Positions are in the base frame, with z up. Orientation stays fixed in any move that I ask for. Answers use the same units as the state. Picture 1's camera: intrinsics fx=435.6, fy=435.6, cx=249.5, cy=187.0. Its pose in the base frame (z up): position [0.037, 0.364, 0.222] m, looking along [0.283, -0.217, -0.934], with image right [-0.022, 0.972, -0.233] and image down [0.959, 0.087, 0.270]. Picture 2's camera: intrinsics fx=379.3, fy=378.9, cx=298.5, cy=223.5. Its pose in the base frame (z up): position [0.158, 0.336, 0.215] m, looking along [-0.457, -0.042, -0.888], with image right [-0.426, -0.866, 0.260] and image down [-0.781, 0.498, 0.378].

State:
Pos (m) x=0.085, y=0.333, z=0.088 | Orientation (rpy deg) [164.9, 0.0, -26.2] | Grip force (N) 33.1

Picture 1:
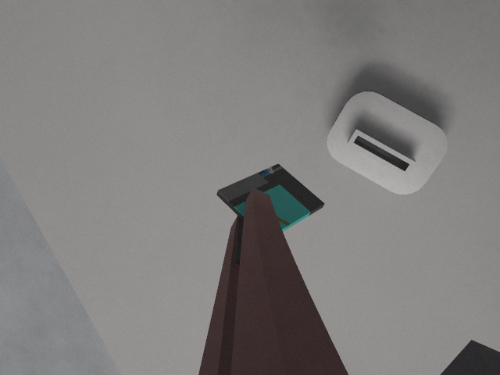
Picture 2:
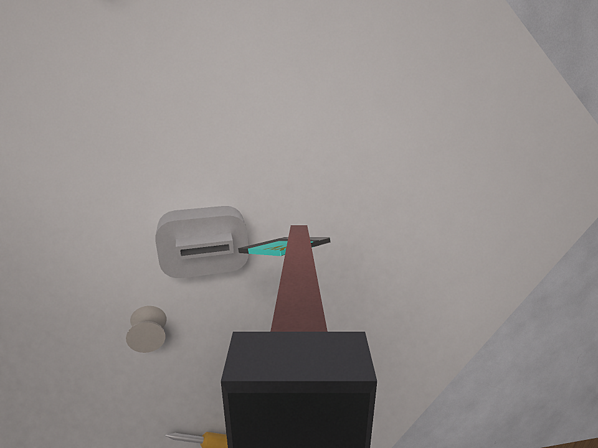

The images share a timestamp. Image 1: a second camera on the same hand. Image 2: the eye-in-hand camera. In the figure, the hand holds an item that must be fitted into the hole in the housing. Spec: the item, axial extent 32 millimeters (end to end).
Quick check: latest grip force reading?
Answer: 33.1 N
